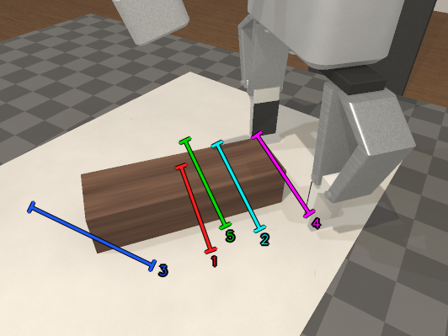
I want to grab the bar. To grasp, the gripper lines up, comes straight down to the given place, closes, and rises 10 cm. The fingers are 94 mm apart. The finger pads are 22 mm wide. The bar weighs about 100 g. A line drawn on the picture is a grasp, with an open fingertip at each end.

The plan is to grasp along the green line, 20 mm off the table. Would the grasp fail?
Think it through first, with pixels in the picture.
Open fingertips: (185, 140) and (225, 225)
Way in: clear.
The fingers overlap it by 10 mm from their tips.
Width at the pads: 42 mm
Once gripped, the pads press on it head-on.
Weight: about 100 g
Center of mass: (187, 189), 12 mm horizontally from the middle of where it's gripped
The pads can hold that.
Answer: No
